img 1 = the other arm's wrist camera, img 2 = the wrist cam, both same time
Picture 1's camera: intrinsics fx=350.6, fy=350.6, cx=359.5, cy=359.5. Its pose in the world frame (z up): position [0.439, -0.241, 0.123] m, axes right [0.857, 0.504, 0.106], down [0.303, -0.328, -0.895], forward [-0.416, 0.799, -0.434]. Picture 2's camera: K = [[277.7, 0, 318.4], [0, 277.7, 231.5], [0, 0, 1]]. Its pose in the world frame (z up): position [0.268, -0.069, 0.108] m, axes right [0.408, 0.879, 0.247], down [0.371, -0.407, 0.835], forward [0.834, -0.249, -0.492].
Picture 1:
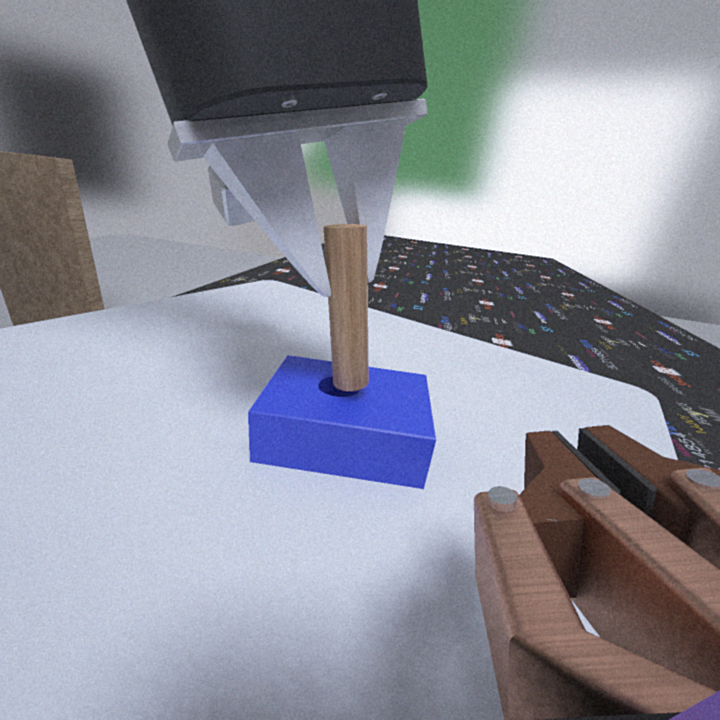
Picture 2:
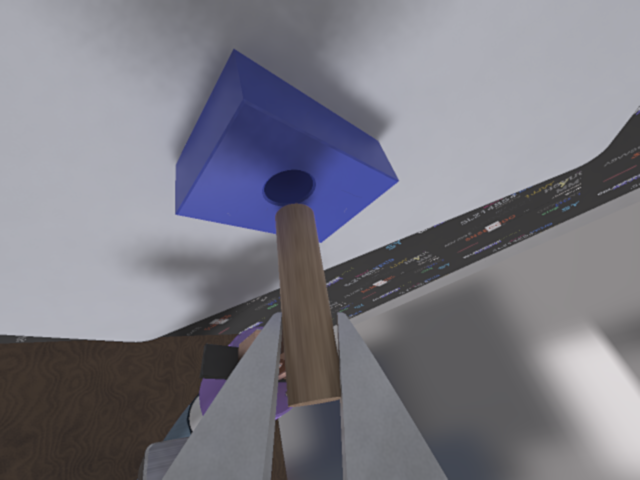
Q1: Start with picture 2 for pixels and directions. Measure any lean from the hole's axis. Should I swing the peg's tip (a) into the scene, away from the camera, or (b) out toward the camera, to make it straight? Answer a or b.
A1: b
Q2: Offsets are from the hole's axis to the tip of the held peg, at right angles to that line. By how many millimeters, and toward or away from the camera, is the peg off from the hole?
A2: 10 mm away from the camera.
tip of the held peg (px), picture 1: (351, 381)
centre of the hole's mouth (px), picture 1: (338, 384)
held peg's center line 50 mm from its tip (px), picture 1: (347, 281)
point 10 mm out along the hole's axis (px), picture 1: (340, 368)
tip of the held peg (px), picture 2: (294, 216)
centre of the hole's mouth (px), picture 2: (289, 189)
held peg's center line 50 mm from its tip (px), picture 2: (308, 327)
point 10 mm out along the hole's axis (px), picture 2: (294, 207)
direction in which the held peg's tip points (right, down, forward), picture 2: [-0.14, -0.81, 0.56]
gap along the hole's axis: 7 mm
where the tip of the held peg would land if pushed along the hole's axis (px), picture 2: (291, 203)
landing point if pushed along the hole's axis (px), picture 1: (349, 394)
